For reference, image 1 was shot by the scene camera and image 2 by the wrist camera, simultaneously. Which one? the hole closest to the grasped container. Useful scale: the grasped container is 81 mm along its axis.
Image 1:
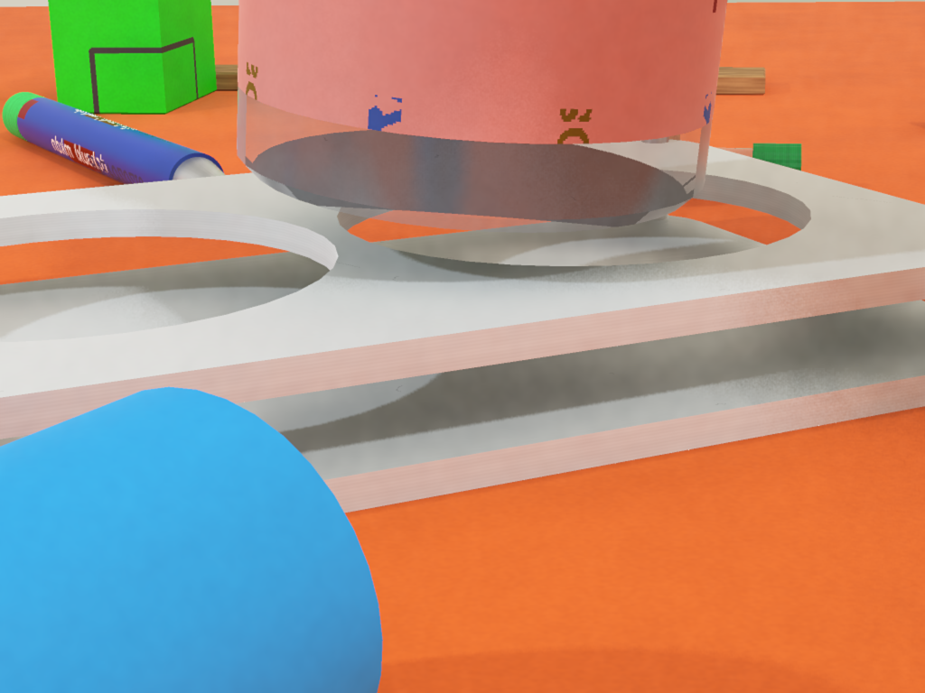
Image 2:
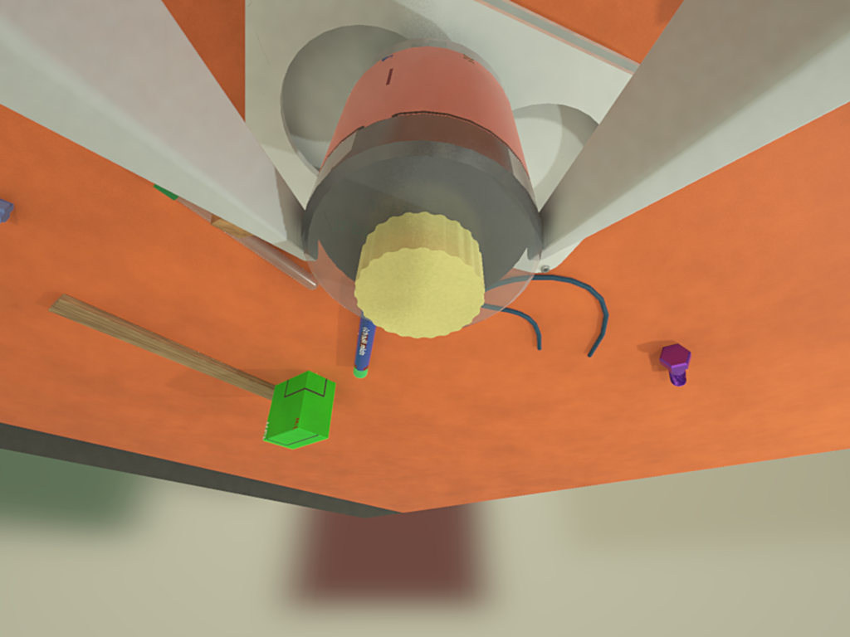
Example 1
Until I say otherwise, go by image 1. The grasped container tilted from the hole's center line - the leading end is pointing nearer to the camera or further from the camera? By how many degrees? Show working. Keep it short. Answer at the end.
Leading end at (470, 174)
20 mm back along its center line: (481, 14)
If it were straight, that would be at (467, 13)
The difference has a component of 0.6 px nearer to the camera
At about 0.75 px/mm, that's 0.6 / 0.75 = 0.8 mm
Its tail end leans asin(0.8 / 20) = 2° that way, so its leading end points further from the camera
Final answer: further, 2°
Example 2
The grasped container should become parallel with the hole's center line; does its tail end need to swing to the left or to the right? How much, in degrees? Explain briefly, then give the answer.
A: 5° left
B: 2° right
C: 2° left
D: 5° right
Leading end at (470, 174)
20 mm back along its center line: (481, 14)
If it were straight, that would be at (467, 13)
The difference has a component of 14.1 px to the right
At about 8.16 px/mm, that's 14.1 / 8.16 = 1.7 mm
Its tail end leans asin(1.7 / 20) = 5° that way, so its leading end points to the left
Final answer: A
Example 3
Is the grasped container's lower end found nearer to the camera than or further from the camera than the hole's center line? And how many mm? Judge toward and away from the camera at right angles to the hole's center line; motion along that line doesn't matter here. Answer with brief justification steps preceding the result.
Image 1: leading end at (470, 174), hole at (571, 209)
Image 2: leading end at (428, 133), hole at (370, 127)
Let g be the gap along the axis, d the offset away from image 1's camera, and s the offset to the right in image 1
s ≈ -13.4 mm
In image 1 it looks 4.4 mm out along the axis: 0.98 g + 0.21 d + 0.01 s = 4.4
In image 2 it looks -2.4 mm out along the axis: 0.49 g + 0.74 d - 0.46 s = -2.4
Solving: g = 8.3 mm, d = -17.1 mm
Final answer: nearer, 17.1 mm
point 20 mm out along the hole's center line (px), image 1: (572, 63)
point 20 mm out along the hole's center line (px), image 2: (365, 158)
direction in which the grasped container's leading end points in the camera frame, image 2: [0.03, -0.77, 0.64]
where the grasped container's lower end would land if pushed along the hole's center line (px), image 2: (428, 121)
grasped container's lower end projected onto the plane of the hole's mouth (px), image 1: (471, 237)
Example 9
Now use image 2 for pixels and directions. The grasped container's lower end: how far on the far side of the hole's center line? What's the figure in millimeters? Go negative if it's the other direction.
-4.7
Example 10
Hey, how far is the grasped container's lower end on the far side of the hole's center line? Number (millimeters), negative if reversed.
-4.7
